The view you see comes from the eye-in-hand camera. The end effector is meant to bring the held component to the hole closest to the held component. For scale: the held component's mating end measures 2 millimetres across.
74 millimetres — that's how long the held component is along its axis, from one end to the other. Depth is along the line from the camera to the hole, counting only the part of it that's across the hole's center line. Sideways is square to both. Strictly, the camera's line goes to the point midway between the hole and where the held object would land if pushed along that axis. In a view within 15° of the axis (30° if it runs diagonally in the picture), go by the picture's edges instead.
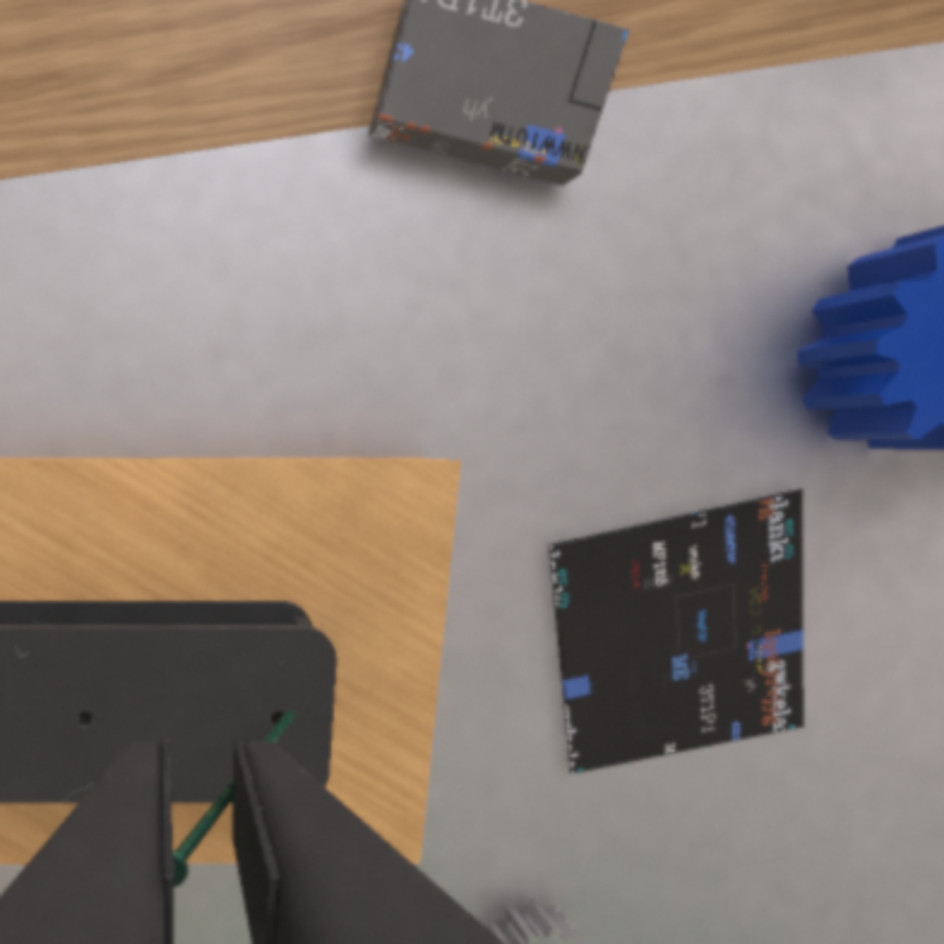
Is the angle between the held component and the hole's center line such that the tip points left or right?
Right

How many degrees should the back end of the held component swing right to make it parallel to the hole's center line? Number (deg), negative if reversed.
18

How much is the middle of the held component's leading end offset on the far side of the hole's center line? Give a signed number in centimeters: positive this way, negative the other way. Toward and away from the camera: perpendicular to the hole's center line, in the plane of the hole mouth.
-0.06

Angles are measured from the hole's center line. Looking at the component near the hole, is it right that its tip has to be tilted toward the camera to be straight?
Yes

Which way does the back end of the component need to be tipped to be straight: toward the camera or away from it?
The back end needs to be tipped away from the camera.

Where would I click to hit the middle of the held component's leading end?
(293, 711)

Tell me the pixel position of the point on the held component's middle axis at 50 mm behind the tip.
(226, 797)

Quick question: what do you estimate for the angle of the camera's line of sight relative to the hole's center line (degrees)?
24 degrees

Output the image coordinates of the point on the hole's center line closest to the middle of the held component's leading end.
(279, 720)

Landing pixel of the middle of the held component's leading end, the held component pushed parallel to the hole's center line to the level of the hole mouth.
(293, 710)
